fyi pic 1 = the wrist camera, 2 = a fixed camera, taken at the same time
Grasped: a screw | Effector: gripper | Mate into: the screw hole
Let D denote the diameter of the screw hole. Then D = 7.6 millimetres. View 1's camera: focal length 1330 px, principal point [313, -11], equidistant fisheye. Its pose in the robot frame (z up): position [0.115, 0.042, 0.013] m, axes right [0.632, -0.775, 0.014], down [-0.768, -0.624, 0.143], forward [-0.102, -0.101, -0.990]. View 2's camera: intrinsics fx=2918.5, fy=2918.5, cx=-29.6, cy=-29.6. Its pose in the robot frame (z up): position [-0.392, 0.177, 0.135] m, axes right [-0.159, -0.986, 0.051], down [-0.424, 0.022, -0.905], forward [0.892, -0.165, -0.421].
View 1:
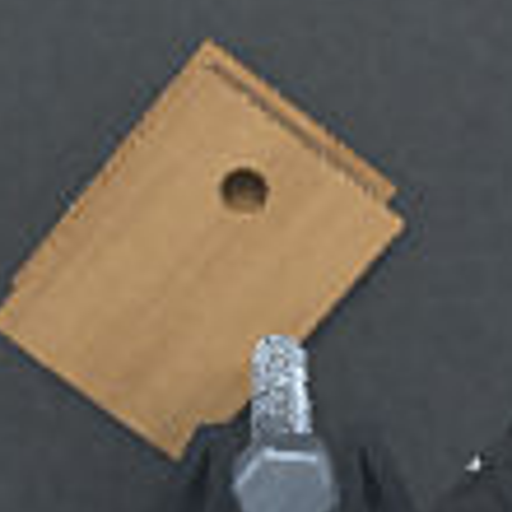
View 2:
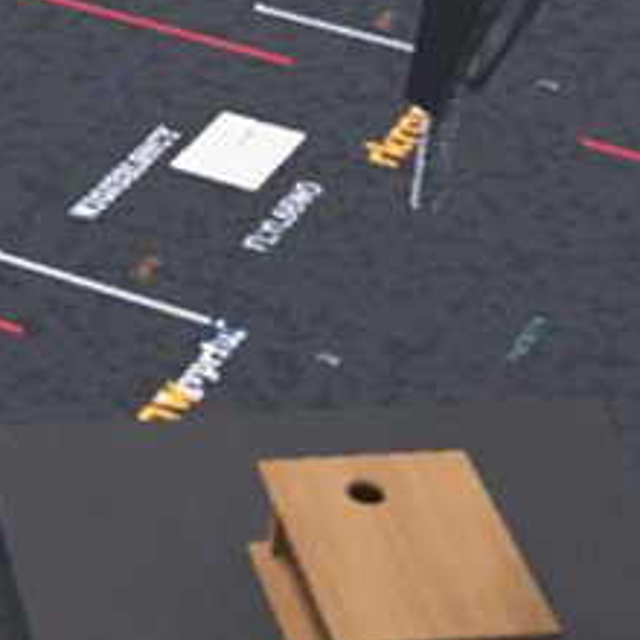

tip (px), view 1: [278, 355]
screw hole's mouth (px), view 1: [244, 193]
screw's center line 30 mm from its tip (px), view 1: [284, 479]
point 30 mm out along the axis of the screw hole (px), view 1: [236, 255]
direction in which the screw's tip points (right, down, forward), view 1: [-0.04, -0.14, 0.99]
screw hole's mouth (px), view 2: [367, 491]
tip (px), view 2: [426, 205]
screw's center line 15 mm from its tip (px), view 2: [437, 134]
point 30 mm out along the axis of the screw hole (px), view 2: [384, 361]
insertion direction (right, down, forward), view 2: [-0.05, 0.91, 0.42]
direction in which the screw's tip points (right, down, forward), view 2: [-0.07, 0.91, 0.40]
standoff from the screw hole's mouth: 62.1 mm
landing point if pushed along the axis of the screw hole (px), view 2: [390, 480]
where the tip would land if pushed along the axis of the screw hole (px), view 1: [283, 199]
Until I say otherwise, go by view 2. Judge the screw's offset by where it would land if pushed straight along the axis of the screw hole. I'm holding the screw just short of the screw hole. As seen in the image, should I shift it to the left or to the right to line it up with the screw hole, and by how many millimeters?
To the left, 4.1 mm
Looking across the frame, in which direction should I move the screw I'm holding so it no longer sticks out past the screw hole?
To the left.
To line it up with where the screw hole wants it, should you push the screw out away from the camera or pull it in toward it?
Pull in
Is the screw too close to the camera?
No.
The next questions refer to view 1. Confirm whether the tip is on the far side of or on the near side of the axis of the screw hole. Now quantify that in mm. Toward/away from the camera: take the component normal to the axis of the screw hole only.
far side, 0.6 mm
